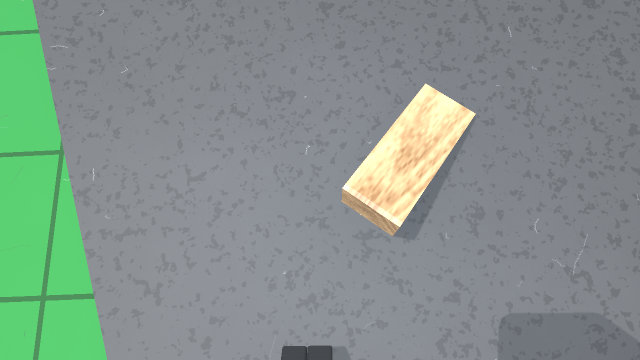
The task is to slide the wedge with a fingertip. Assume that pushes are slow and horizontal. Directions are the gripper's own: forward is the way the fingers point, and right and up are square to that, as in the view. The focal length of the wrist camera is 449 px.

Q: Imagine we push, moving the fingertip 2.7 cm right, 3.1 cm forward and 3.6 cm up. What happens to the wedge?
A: It slides along with almost no turn.
